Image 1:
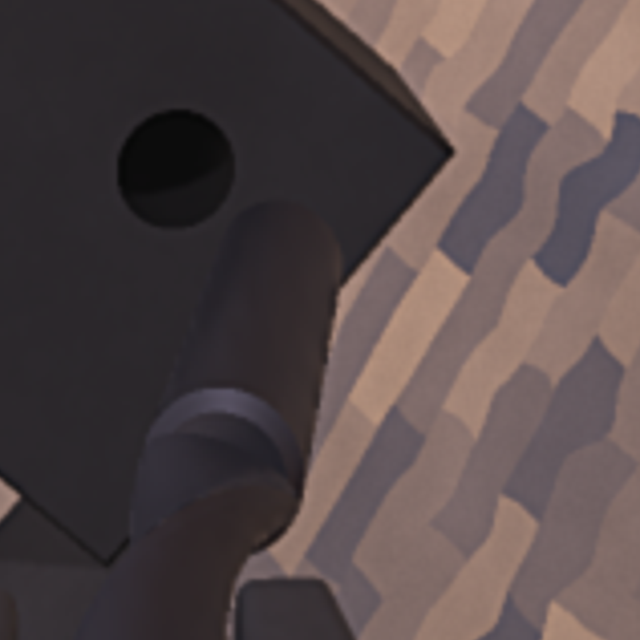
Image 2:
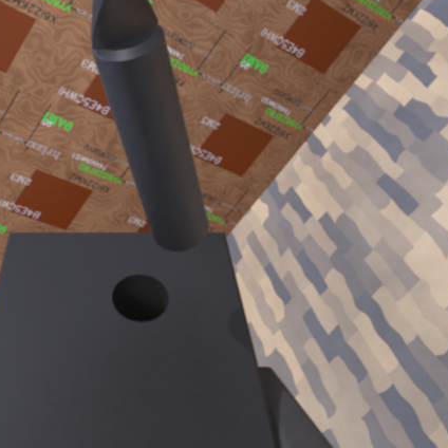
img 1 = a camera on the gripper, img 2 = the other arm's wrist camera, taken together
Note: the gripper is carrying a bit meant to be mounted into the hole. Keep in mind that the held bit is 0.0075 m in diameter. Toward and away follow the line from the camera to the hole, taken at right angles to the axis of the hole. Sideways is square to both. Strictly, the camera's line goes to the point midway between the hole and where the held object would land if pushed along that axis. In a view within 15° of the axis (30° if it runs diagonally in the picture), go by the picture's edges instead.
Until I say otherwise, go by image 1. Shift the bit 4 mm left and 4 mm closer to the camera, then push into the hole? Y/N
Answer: No. Swing the bit's back end 12° right and 10° farther from the camera, pivoting on its leading end. Then make that move, and slide it straight in.
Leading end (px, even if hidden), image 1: (281, 260)
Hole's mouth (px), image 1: (176, 169)
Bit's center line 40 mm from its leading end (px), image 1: (194, 578)
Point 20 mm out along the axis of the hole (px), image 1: (220, 299)
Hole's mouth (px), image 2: (140, 297)
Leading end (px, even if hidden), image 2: (180, 230)
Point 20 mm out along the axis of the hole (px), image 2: (143, 180)
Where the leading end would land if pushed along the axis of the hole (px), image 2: (176, 285)
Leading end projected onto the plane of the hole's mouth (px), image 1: (253, 197)
